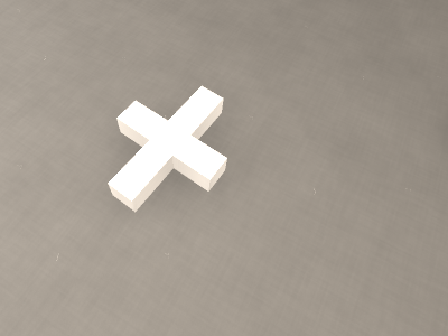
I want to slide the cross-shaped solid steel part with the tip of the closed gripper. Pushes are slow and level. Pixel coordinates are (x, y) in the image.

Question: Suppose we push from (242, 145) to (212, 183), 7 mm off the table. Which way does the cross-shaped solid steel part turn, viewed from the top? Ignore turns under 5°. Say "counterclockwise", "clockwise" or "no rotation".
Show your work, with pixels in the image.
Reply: In the image, it goes mostly down.
The center of mass is at (170, 144).
The push's line passes right of the center of mass.
Pushing down, right of the center of mass, turns it clockwise.
Answer: clockwise
